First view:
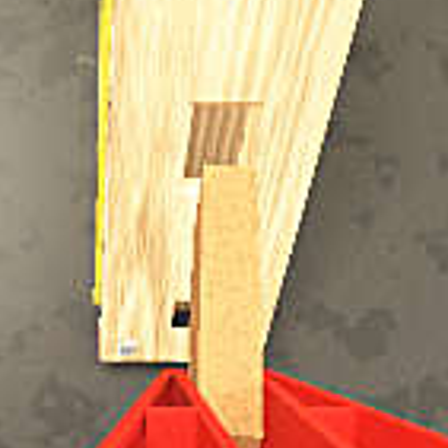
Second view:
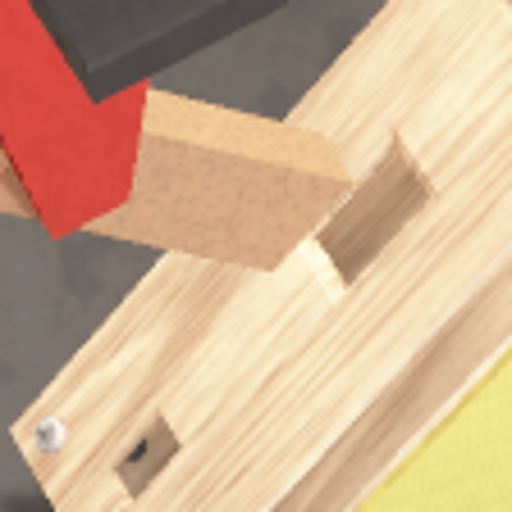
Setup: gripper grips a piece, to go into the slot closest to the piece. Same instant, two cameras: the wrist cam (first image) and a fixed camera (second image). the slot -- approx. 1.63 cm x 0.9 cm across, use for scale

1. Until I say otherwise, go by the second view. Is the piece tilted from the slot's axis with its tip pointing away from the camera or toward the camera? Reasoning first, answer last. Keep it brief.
If it were straight, the piece would be seen about 41° from end-on
It's seen about 44° from end-on
Its rear end leans 44 - 41 = 3° away from the camera, so its tip points toward the camera
So: Toward

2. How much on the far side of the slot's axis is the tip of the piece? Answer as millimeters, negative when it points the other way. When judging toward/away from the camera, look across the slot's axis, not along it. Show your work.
The second view: tip at [298, 203], slot at [363, 215]
The first view: tip at [223, 203], slot at [215, 150]
Let g be the gap along the axis, d the offset away from the second view's camera, and s the offset downward in the second view
s ≈ -0.2 mm
In the second view it looks 7.5 mm out along the axis: 0.65 g + 0.76 d = 7.5
In the first view it looks 0.6 mm across the axis (right is positive): -0.87 d + 0.49 s = 0.6
Solving: g = 12.5 mm, d = -0.8 mm
So: -0.8

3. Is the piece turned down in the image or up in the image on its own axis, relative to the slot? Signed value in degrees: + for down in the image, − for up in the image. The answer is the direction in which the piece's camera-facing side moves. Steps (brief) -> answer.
Across its tip, its midline runs from [258, 247] to [339, 158]
Matched to the slot, that would run from [258, 247] to [339, 158]
So it's rolled about 0°
So: 0

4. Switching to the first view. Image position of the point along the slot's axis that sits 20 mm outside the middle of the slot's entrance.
[223, 242]

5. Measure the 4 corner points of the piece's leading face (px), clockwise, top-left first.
[203, 163], [257, 167], [242, 239], [192, 236]

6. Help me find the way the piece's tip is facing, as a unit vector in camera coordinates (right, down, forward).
[0.09, -0.83, 0.55]

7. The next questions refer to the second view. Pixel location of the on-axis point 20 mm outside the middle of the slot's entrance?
[250, 197]

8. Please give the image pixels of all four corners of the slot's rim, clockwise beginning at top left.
[387, 141], [425, 197], [339, 290], [303, 234]

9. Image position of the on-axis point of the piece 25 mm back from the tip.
[146, 166]

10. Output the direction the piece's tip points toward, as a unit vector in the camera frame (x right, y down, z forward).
[0.74, 0.21, 0.64]

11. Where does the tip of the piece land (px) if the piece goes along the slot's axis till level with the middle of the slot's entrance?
[368, 214]

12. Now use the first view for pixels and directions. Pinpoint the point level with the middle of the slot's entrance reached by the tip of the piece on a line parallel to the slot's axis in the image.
[218, 147]

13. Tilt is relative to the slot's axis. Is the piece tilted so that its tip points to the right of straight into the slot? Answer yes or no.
yes
